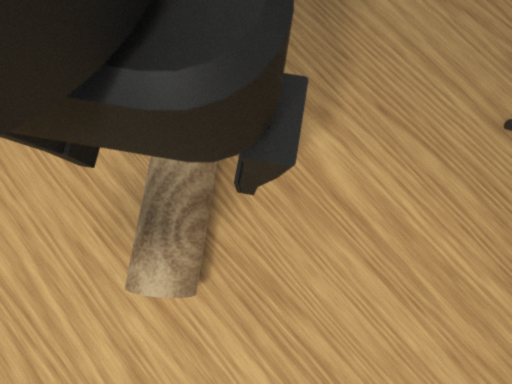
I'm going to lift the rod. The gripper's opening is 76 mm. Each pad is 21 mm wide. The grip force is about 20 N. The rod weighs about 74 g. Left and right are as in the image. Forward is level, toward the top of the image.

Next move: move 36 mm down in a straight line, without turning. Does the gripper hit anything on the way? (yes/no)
no
